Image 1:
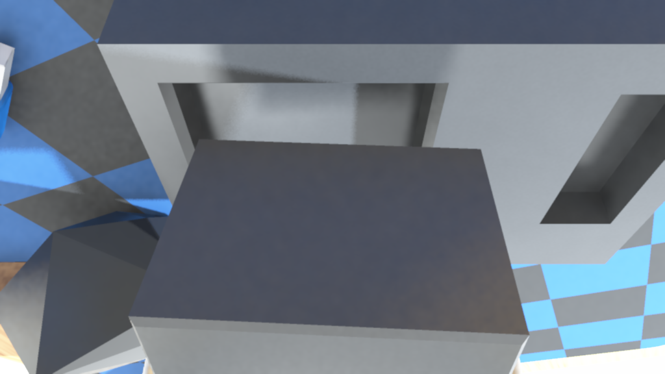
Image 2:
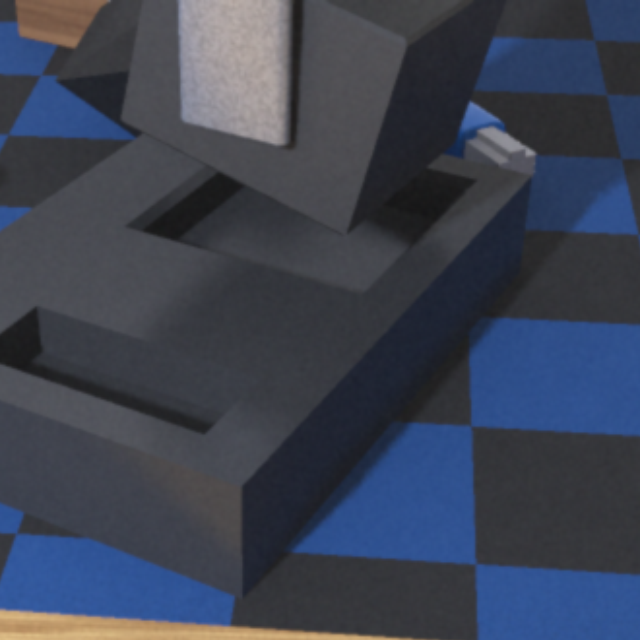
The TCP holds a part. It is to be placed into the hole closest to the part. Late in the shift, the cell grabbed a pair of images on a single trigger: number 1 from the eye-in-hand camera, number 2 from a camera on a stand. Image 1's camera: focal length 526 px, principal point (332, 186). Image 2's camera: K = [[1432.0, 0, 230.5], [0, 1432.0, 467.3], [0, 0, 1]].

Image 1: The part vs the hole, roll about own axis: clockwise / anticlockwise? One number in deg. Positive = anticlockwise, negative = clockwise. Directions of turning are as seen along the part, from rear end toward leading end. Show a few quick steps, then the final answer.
Across its leading end, its midline runs from (223, 231) to (452, 241)
Matched to the hole, that would run from (223, 231) to (452, 241)
So it's rolled about 0°
=> 0
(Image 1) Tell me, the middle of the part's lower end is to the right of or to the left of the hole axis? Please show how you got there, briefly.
Leading end at (337, 236), hole at (308, 169)
Gap along the axis ≈ 18.4 mm
Pushed straight in, it lands at (336, 168)
Its miss has a component of 28.3 px to the right
Scale that way ≈ 4.19 px/mm
Offset = 28.3 / 4.19 = 6.8 mm
=> right
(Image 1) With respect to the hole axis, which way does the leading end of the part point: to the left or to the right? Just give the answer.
right
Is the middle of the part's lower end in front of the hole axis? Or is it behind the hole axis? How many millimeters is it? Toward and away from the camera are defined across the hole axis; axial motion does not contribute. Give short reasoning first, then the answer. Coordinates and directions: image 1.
Image 1: leading end at (337, 236), hole at (308, 169)
Image 2: leading end at (293, 136), hole at (305, 202)
Let g be the gap along the axis, d the offset away from image 1's camera, and s the offset to the right in image 1
s ≈ 6.8 mm
In image 1 it looks 14.3 mm out along the axis: 0.8 g + 0.6 d - 0.02 s = 14.3
In image 2 it looks -2.8 mm across the axis (right is positive): -0.87 d - 0.49 s = -2.8
Solving: g = 18.5 mm, d = -0.6 mm
=> 0.6 mm in front
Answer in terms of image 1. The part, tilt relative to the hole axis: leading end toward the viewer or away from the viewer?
away
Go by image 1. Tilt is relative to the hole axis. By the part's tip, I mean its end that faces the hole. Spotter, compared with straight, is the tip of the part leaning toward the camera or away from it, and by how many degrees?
Away from the camera, 13°
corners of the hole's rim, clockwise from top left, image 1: (170, 90), (436, 90), (406, 226), (217, 226)
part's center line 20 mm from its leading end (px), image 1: (332, 313)
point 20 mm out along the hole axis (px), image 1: (306, 243)
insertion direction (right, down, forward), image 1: [0.00, -0.82, 0.57]
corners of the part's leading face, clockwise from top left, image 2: (126, 124), (251, 51), (447, 146), (342, 235)
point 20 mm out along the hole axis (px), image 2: (307, 116)
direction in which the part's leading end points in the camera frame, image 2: [-0.21, 0.72, 0.66]
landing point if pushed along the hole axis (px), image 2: (291, 216)
